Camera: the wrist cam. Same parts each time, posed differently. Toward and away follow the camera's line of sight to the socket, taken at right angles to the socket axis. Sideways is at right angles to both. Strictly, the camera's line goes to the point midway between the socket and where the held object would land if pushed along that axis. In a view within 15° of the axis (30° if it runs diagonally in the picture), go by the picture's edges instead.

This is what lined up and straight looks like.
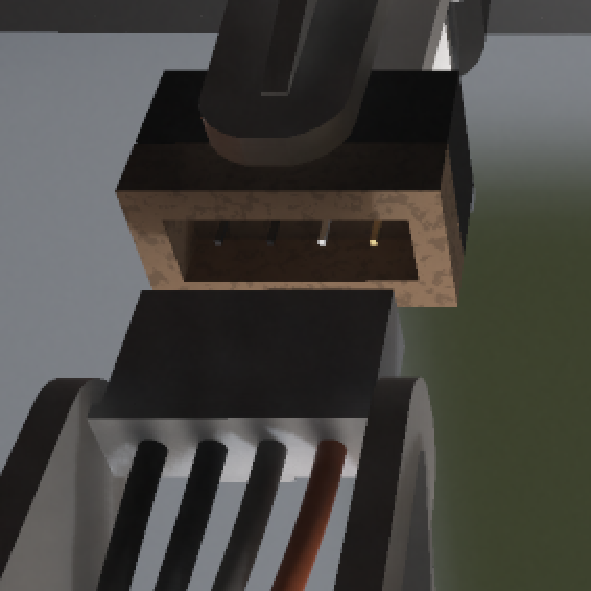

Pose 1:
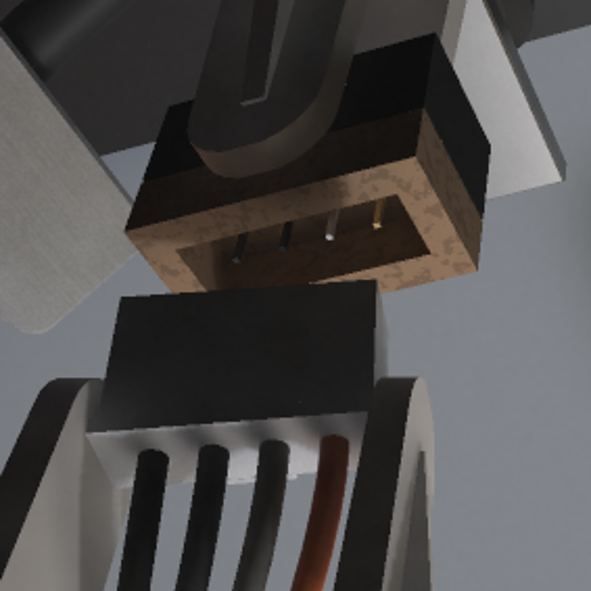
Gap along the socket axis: 10.4 mm

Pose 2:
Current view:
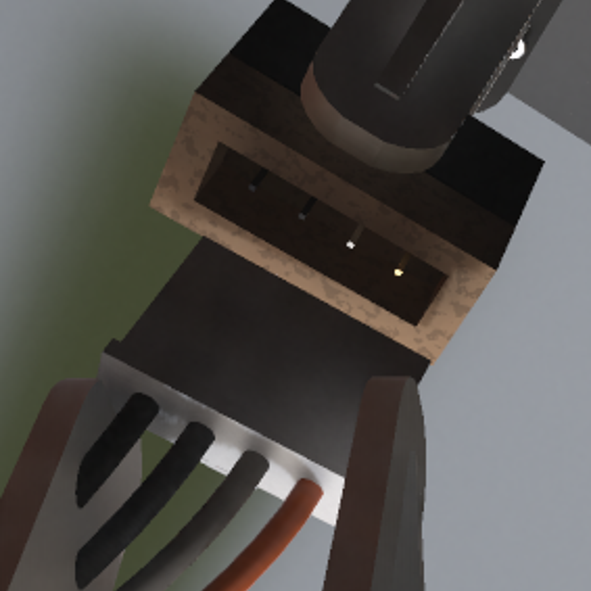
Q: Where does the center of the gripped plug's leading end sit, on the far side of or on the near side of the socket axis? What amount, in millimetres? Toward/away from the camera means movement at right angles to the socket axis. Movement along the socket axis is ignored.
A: Far side, 4.8 mm
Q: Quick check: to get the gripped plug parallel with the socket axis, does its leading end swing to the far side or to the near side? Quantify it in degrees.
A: Far side, 8°
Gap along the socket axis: 7.2 mm

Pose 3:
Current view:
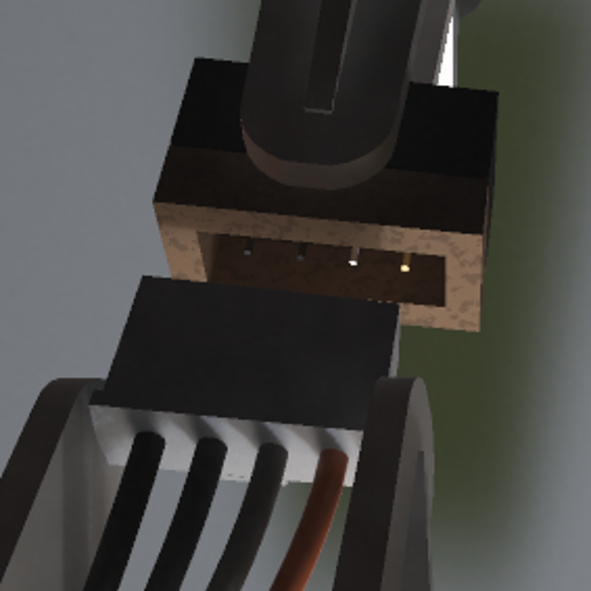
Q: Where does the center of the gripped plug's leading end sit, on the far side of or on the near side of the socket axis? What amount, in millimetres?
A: Near side, 1.8 mm
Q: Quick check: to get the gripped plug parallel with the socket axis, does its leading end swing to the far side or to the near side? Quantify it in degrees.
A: Near side, 7°
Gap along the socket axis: 9.4 mm

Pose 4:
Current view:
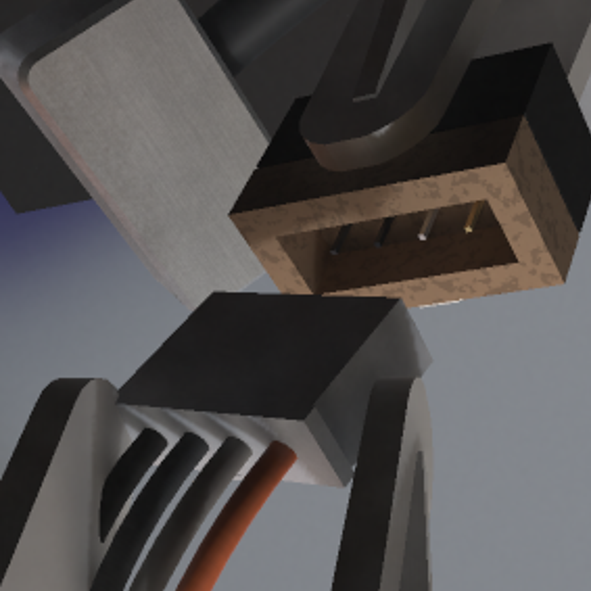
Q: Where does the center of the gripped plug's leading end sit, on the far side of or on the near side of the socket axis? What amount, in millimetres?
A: Far side, 2.2 mm
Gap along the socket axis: 13.0 mm
